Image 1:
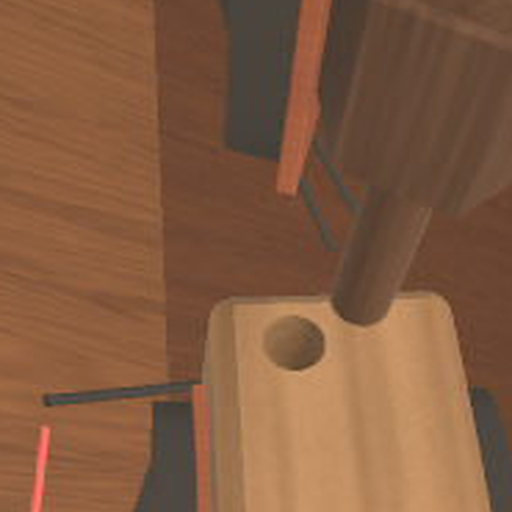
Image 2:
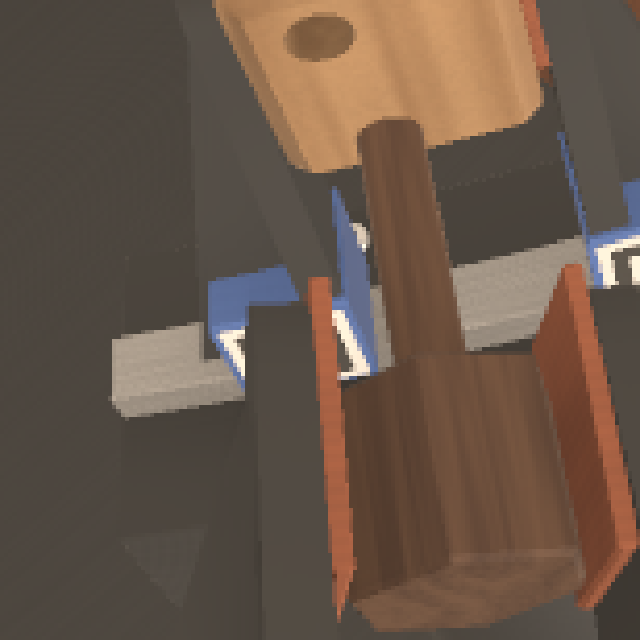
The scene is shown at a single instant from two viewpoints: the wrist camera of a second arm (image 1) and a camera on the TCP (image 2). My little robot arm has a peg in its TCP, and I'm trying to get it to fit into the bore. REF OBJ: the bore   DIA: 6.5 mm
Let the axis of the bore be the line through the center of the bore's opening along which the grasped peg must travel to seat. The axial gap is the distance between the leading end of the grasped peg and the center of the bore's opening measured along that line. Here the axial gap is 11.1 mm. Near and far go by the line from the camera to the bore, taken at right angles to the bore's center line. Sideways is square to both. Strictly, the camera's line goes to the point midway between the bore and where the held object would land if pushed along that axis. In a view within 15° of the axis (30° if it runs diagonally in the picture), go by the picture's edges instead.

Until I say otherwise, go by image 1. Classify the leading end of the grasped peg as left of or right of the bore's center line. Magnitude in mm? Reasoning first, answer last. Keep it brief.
Tip at x=360, y=299, bore at x=294, y=342
Gap along the axis ≈ 11.1 mm
Pushed straight in, it lands at x=340, y=357
Its miss has a component of 48.3 px right
Scale that way ≈ 9.87 px/mm
Offset = 48.3 / 9.87 = 4.9 mm
So: 4.9 mm right
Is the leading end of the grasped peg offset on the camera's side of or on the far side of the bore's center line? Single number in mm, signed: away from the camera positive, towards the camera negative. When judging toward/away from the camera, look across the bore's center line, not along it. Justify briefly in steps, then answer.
Image 1: tip at x=360, y=299, bore at x=294, y=342
Image 2: tip at x=389, y=136, bore at x=319, y=38
Let g be the gap along the axis, d the offset away from image 1's camera, and s the offset to the right in image 1
s ≈ 4.9 mm
In image 1 it looks 5.3 mm out along the axis: 0.51 g + 0.86 d - 0.04 s = 5.3
In image 2 it looks 9.2 mm out along the axis: 0.76 g - 0.63 d + 0.13 s = 9.2
Solving: g = 11.1 mm, d = -0.2 mm
So: -0.2
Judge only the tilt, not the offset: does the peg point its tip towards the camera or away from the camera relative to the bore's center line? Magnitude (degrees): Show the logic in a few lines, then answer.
Tip at x=360, y=299
30 mm back along its center line: x=443, y=71
If it were straight, that would be at x=434, y=63
The difference has a component of 5.2 px towards the camera
At about 9.78 px/mm, that's 5.2 / 9.78 = 0.5 mm
Its tail end leans asin(0.5 / 30) = 1° that way, so its tip points away from the camera
So: 1° away
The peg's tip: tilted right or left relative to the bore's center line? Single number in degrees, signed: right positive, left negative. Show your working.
Tip at x=360, y=299
30 mm back along its center line: x=443, y=71
If it were straight, that would be at x=434, y=63
The difference has a component of 10.2 px right
At about 14.32 px/mm, that's 10.2 / 14.32 = 0.7 mm
Its tail end leans asin(0.7 / 30) = 1° that way, so its tip points left
So: -1
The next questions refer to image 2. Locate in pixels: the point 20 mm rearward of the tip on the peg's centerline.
x=427, y=342
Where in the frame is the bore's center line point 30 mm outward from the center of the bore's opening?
x=357, y=329
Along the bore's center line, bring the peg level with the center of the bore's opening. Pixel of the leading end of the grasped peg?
x=373, y=38
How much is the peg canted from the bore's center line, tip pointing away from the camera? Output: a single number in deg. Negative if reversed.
-1
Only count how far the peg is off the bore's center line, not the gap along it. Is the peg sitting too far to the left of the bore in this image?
No
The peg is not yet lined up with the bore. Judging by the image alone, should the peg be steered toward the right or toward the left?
Toward the left
